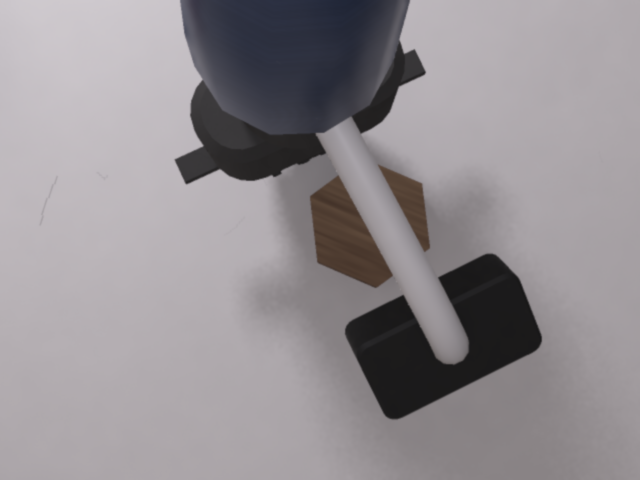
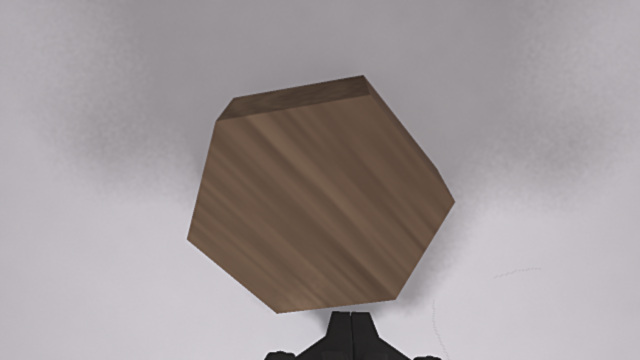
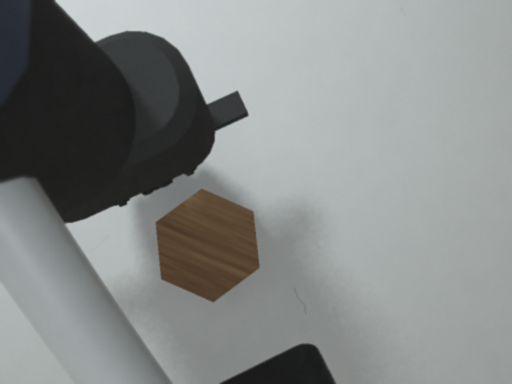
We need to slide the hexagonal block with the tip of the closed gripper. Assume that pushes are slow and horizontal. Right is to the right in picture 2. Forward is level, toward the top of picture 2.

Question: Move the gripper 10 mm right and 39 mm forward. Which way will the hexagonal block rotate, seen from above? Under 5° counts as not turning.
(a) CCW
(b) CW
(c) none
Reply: a
